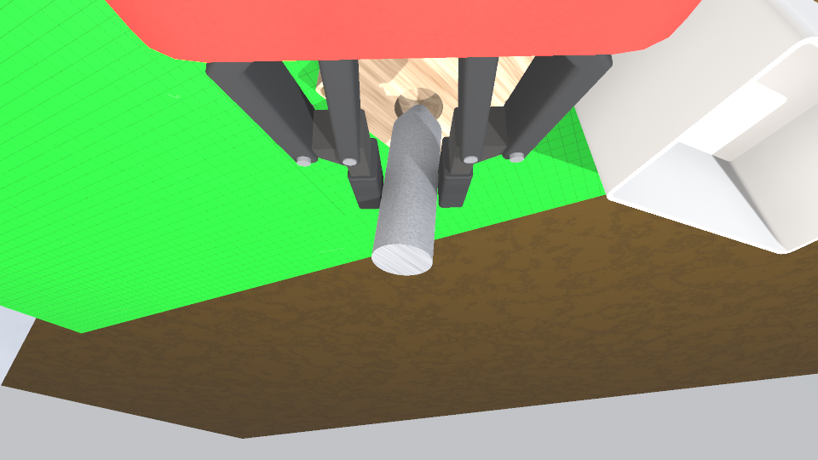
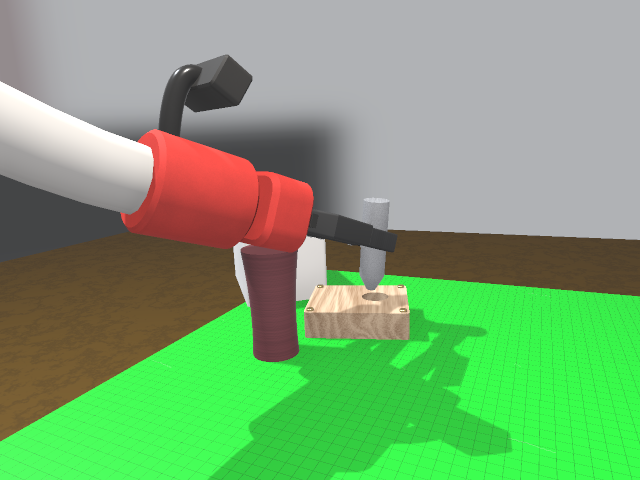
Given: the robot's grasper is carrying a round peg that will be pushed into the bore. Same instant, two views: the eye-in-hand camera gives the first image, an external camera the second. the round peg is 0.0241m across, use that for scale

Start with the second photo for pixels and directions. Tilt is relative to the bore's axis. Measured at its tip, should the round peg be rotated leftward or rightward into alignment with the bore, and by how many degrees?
Rightward, 4.6°
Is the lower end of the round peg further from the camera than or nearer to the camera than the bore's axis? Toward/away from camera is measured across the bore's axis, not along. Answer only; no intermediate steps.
nearer
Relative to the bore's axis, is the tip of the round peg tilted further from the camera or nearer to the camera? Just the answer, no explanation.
further
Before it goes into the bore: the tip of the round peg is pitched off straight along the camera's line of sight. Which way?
Away from the lens
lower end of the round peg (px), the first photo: (419, 111)
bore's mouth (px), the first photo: (418, 108)
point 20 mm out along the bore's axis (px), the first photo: (419, 133)
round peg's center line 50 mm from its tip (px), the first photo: (410, 186)
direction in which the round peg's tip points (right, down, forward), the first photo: [0.09, -0.81, 0.58]
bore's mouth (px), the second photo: (375, 296)
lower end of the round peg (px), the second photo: (370, 288)
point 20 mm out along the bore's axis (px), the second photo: (374, 277)
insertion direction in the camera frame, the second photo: [0.05, 0.98, 0.21]
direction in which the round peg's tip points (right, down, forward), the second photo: [-0.03, 0.96, 0.28]
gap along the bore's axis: 9.5 mm
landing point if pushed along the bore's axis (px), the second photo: (371, 297)
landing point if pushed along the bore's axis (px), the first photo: (418, 99)
